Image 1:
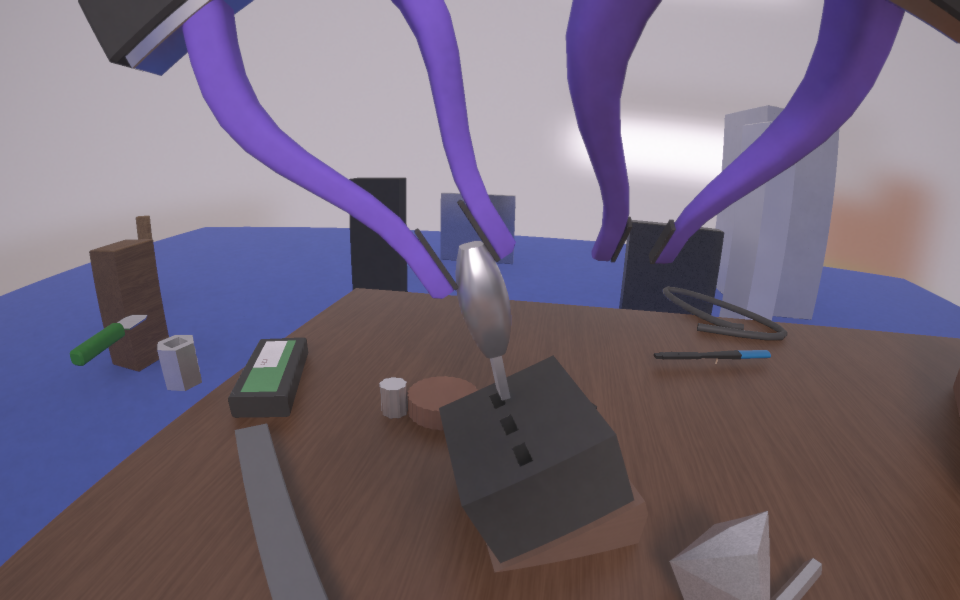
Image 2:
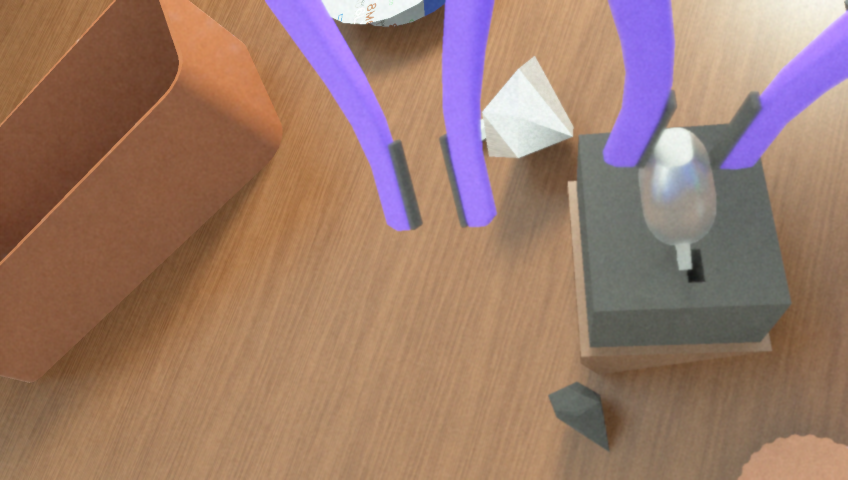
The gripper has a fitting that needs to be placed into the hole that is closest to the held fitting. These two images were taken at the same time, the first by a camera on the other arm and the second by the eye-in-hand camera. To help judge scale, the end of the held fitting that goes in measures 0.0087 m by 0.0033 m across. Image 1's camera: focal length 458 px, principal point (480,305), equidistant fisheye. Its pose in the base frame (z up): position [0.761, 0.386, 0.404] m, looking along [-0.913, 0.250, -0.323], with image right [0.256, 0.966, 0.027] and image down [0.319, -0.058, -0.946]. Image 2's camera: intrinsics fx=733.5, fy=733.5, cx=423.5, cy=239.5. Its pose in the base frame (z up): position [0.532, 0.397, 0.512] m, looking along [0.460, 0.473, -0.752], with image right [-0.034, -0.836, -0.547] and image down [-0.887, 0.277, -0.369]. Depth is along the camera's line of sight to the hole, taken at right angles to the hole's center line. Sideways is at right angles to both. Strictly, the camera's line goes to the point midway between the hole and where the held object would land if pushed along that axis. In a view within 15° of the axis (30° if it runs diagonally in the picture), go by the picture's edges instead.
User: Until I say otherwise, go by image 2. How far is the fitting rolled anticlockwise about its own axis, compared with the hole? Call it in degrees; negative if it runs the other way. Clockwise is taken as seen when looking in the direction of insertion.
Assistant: 0
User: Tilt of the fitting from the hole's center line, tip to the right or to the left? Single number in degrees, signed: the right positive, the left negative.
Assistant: 9
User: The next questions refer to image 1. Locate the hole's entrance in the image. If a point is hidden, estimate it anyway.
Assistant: (497,399)
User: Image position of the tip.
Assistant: (503,393)
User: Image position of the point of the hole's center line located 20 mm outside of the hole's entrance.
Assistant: (477,357)
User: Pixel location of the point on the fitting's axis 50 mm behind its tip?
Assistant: (476,267)
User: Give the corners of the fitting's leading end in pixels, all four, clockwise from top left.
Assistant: (497,389), (504,387), (510,398), (502,400)
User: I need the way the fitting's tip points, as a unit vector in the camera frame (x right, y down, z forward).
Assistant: [0.20, 0.91, 0.36]
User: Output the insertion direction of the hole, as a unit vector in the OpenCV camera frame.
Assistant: [0.37, 0.85, 0.37]
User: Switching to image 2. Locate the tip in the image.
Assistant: (683,255)
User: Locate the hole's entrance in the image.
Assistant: (694,265)
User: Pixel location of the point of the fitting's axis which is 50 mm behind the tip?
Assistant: (674,165)
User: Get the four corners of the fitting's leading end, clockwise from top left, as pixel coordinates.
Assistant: (675,242), (687,241), (691,268), (679,270)
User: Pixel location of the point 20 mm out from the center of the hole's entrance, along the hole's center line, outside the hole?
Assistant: (707,234)
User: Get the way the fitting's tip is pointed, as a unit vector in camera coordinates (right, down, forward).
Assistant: [0.34, 0.41, 0.85]
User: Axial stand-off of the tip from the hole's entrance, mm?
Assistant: 3 mm
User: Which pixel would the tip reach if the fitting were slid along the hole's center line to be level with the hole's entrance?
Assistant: (681,259)
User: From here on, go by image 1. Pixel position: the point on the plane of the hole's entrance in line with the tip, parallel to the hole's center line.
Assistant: (505,399)
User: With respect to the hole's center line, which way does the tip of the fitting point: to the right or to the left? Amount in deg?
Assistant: Left, 10°
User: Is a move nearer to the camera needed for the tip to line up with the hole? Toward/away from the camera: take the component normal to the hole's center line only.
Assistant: No
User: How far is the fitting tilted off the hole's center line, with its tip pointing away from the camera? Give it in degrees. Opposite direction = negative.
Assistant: 0
